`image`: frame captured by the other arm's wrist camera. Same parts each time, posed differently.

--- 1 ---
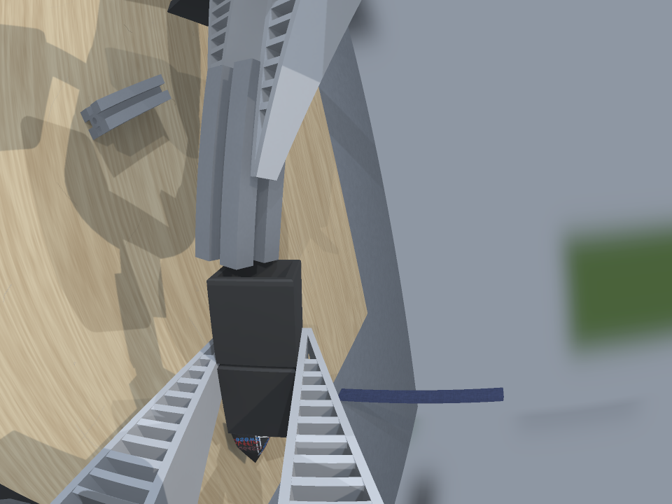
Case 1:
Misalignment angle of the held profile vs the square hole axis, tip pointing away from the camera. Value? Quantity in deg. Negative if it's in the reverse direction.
1
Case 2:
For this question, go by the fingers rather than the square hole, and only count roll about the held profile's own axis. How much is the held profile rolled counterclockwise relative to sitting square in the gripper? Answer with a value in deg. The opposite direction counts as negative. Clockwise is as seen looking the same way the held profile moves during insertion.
12
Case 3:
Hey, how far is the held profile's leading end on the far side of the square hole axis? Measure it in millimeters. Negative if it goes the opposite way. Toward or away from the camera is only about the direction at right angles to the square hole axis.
4.9

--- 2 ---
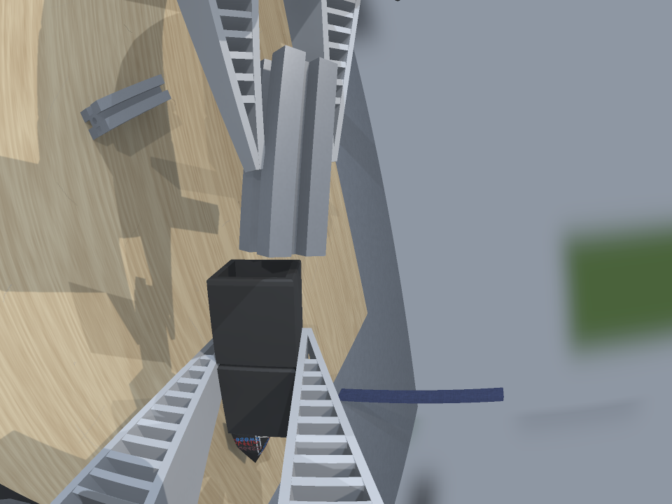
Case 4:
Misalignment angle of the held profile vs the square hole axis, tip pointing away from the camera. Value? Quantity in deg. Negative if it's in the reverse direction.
-5
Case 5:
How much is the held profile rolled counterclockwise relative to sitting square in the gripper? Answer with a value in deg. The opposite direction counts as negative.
1

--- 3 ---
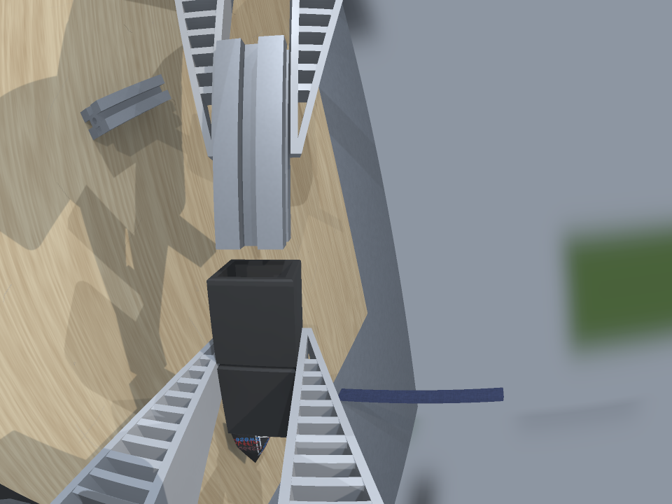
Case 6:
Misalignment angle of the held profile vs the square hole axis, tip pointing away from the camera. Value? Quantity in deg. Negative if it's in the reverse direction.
0
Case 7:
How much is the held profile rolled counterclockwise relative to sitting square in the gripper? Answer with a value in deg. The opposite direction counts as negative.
-9
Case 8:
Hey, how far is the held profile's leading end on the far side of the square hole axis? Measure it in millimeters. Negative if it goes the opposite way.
-0.1

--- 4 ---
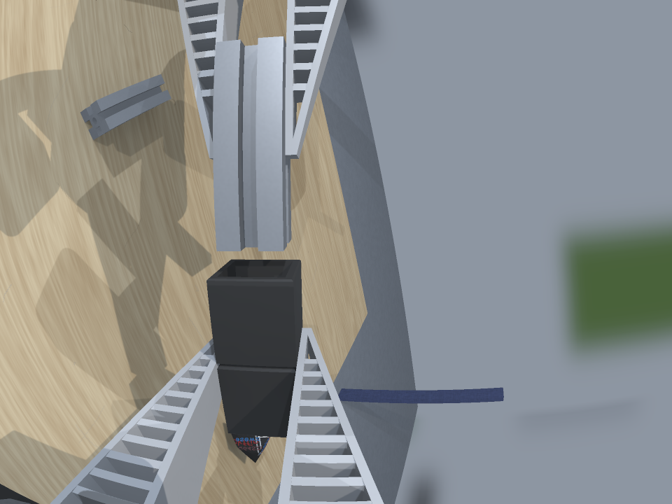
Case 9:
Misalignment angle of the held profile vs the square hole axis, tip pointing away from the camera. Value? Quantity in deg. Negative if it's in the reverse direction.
0
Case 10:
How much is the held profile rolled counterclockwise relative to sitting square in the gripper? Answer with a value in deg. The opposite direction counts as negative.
0
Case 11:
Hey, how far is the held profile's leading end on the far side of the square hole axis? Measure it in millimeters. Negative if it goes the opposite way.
0.0

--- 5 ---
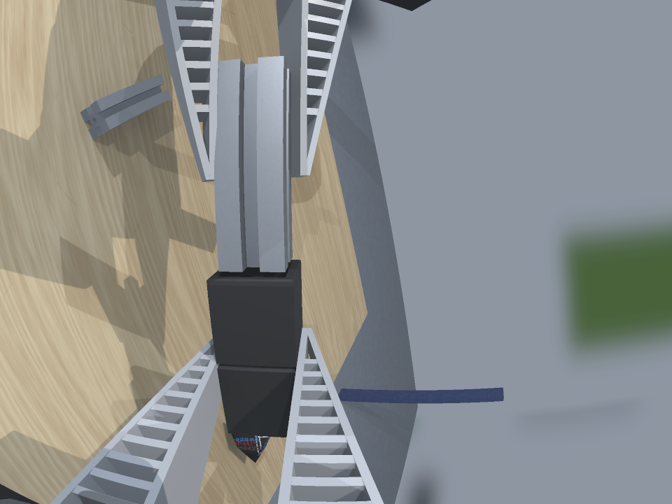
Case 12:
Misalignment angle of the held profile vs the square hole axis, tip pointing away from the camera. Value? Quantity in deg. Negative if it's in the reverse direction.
0
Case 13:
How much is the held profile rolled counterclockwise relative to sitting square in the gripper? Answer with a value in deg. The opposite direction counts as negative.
-30
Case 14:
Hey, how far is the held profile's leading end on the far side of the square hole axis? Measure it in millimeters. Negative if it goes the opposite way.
0.1

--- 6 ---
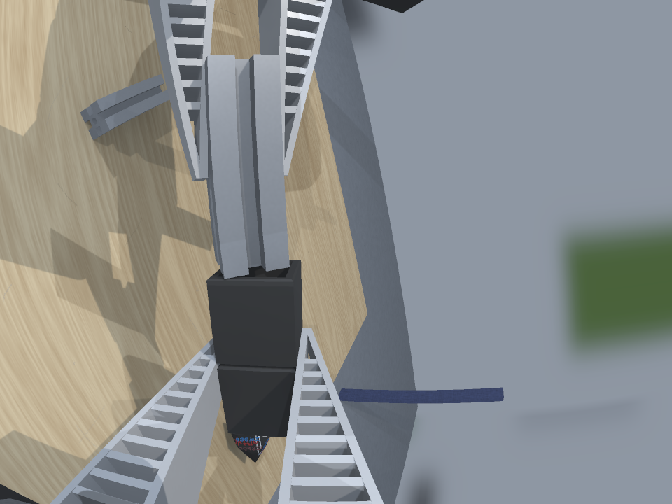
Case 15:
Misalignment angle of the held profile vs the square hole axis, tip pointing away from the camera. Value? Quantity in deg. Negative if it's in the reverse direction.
6
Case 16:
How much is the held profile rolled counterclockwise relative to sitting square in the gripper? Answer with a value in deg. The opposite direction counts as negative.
-5

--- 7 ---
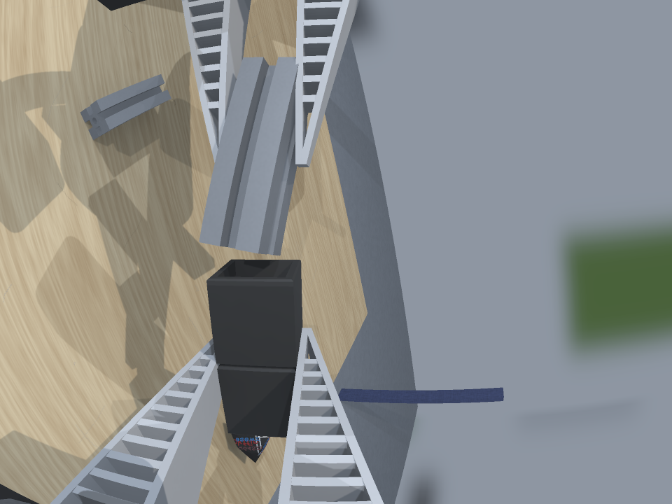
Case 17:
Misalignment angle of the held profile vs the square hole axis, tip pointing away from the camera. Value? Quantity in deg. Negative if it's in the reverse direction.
-10
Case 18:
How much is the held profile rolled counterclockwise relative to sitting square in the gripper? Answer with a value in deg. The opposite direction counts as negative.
-7
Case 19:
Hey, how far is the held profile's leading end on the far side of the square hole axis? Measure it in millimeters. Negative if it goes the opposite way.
1.0
